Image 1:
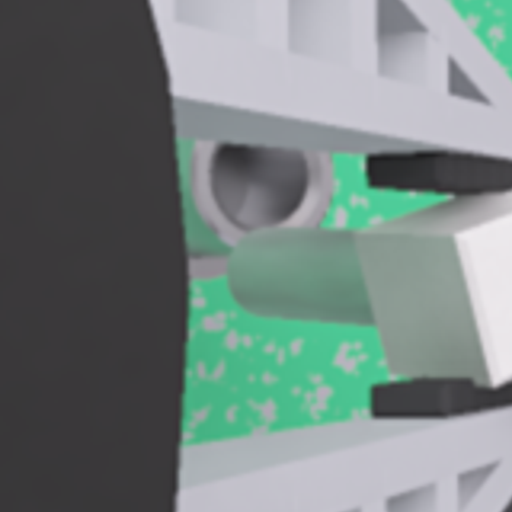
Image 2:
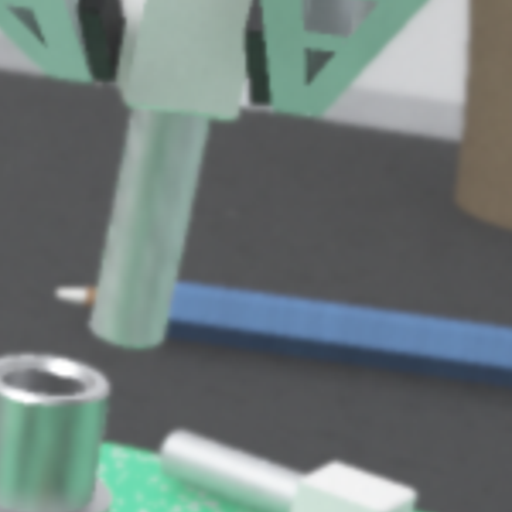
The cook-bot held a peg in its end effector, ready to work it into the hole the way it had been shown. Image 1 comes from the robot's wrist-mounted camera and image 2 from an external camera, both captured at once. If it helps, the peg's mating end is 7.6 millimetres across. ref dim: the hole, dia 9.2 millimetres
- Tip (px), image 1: (265, 272)
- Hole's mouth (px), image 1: (266, 175)
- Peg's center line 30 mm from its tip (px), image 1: (470, 282)
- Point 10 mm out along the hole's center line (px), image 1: (325, 168)
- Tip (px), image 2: (126, 335)
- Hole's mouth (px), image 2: (45, 377)
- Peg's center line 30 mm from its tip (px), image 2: (185, 45)
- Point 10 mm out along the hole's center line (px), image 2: (57, 288)
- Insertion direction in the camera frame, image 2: [-0.08, 0.90, 0.42]
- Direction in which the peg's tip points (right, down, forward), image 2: [-0.12, 0.89, 0.44]
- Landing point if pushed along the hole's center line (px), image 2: (115, 405)
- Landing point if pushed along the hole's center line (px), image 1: (221, 274)

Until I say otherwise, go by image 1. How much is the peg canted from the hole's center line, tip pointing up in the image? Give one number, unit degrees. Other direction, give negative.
3

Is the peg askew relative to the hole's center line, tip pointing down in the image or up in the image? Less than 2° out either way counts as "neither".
Up

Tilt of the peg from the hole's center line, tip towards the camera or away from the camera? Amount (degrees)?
0°

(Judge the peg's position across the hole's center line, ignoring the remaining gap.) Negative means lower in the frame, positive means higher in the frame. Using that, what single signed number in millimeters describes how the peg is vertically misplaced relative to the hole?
-8.3 mm

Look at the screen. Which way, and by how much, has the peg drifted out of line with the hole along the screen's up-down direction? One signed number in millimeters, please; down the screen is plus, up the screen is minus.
+8.3 mm

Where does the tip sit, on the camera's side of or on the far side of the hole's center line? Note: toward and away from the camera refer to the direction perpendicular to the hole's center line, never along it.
Camera's side

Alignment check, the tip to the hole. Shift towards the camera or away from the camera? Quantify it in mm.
Away, 5.0 mm

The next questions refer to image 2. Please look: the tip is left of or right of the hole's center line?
Right
